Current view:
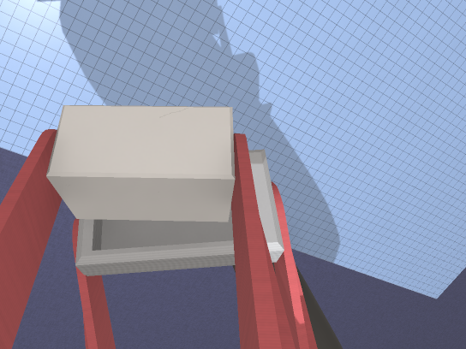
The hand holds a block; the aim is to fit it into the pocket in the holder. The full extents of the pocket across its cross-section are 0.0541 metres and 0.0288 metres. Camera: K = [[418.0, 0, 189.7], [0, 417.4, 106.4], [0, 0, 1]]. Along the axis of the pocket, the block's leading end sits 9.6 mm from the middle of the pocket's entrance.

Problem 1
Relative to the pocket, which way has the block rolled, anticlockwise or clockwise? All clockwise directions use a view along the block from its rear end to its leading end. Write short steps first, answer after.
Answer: Across its leading end, its midline runs from (85, 187) to (224, 190)
Matched to the pocket, that would run from (85, 194) to (224, 183)
So it's rolled about 6° clockwise
Answer: Clockwise

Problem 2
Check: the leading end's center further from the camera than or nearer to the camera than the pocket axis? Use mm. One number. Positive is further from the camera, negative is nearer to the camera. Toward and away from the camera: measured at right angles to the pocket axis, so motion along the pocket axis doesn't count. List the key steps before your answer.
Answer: Leading end at (154, 188), pocket at (174, 202)
Gap along the axis ≈ 9.6 mm
Pushed straight in, it lands at (156, 200)
Its miss has a component of 4.7 px further from the camera
Scale that way ≈ 2.76 px/mm
Offset = 4.7 / 2.76 = 1.7 mm
Answer: +1.7

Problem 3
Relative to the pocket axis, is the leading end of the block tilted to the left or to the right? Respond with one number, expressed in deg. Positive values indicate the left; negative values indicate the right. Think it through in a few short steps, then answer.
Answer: Leading end at (154, 188)
30 mm back along its center line: (144, 143)
If it were straight, that would be at (146, 143)
The difference has a component of 2.3 px to the left
At about 3.78 px/mm, that's 2.3 / 3.78 = 0.6 mm
Its rear end leans asin(0.6 / 30) = 1° that way, so its leading end points to the right
Answer: -1

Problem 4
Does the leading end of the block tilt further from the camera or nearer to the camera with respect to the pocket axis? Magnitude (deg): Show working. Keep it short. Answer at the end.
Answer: Leading end at (154, 188)
30 mm back along its center line: (144, 143)
If it were straight, that would be at (146, 143)
The difference has a component of 0.3 px further from the camera
At about 3.27 px/mm, that's 0.3 / 3.27 = 0.1 mm
Its rear end leans asin(0.1 / 30) = 0° that way
Answer: 0°

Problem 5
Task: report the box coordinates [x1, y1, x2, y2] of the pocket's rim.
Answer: [92, 159, 259, 250]

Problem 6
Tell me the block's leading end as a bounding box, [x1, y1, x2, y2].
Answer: [80, 160, 225, 220]

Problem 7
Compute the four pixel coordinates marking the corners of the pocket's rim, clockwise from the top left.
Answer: (96, 169), (246, 159), (259, 238), (92, 250)

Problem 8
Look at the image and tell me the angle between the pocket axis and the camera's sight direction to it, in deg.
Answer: 22

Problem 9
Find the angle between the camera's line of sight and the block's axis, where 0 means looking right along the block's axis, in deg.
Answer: 24

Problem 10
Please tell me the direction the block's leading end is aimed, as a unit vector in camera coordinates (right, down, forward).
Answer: [0.02, 0.56, 0.83]

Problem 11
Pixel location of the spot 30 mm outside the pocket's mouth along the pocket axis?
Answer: (170, 162)
